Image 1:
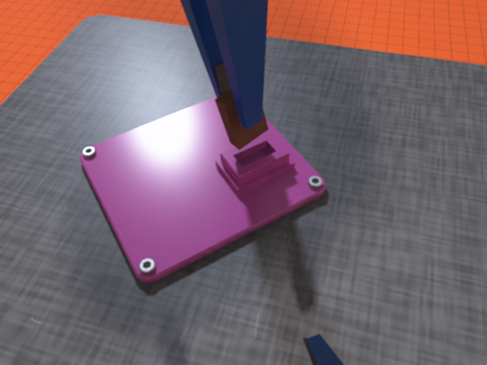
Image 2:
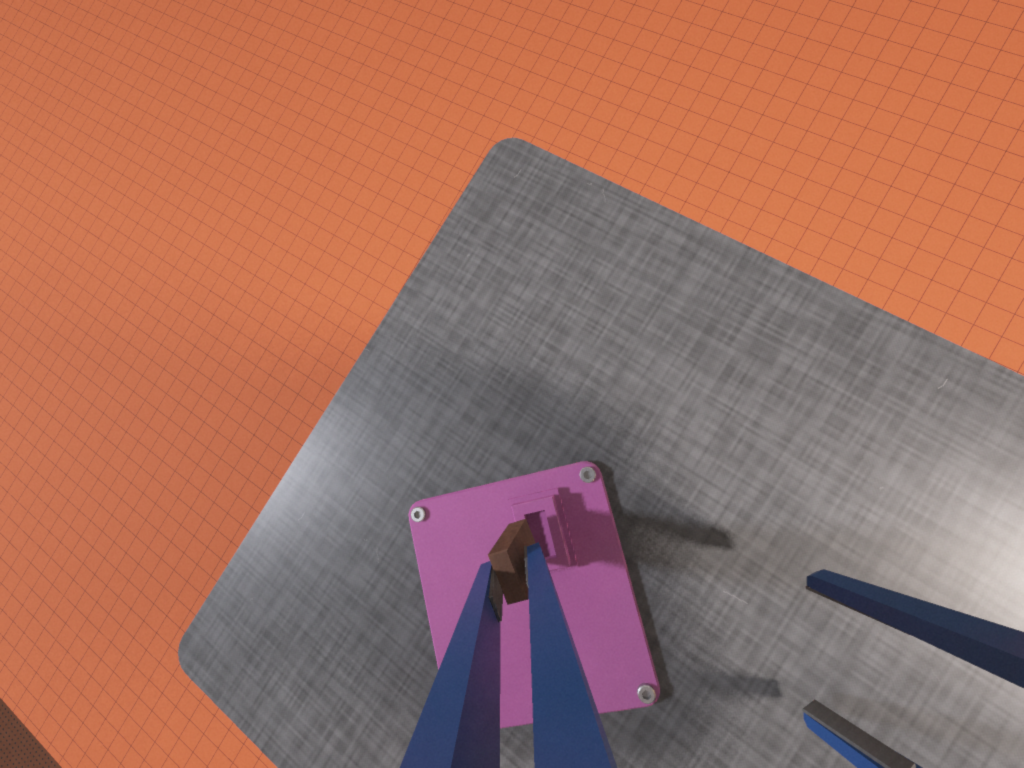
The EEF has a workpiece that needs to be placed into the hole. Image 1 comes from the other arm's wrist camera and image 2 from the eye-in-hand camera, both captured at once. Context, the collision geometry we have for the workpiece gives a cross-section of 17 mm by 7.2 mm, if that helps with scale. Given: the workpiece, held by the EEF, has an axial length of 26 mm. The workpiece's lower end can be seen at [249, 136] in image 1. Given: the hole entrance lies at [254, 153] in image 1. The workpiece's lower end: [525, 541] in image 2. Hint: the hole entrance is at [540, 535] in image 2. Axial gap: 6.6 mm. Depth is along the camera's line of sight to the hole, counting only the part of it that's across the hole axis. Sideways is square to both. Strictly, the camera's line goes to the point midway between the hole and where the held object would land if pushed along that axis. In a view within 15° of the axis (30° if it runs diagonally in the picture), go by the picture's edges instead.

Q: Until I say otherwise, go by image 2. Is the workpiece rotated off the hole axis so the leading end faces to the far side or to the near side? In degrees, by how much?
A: Near side, 12°
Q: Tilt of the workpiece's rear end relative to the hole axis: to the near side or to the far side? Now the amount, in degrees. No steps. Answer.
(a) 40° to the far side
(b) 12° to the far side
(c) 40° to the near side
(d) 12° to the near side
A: b
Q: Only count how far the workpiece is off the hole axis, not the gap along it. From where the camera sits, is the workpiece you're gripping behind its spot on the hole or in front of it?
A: Behind
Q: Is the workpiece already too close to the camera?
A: No
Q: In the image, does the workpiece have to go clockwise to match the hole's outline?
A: Yes.
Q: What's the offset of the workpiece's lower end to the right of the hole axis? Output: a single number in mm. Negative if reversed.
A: -3.5
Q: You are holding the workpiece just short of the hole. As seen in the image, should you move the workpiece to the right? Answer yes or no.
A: Yes
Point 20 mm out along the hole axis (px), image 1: [254, 120]
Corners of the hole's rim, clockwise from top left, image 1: [232, 155], [266, 140], [276, 151], [242, 167]
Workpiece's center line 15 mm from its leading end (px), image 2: [515, 561]
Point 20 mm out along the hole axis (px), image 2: [533, 549]
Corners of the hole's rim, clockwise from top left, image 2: [523, 514], [544, 509], [556, 557], [535, 562]
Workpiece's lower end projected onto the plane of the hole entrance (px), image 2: [528, 537]
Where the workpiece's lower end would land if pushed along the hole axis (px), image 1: [249, 147]
